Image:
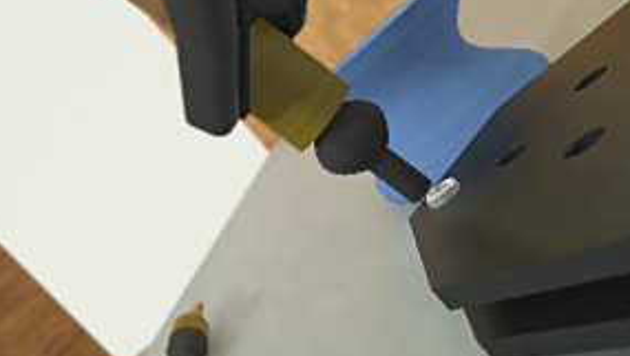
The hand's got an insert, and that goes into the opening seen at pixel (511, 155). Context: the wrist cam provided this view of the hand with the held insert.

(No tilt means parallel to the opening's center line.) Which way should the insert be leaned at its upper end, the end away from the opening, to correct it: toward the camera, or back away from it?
Back away from it

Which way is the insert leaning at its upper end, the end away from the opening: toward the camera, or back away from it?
Toward the camera

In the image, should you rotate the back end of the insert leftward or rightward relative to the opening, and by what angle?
Rightward, 11°

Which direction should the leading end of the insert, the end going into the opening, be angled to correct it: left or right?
left

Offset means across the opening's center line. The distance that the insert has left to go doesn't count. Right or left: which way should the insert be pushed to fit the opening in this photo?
It should be pushed to the right.
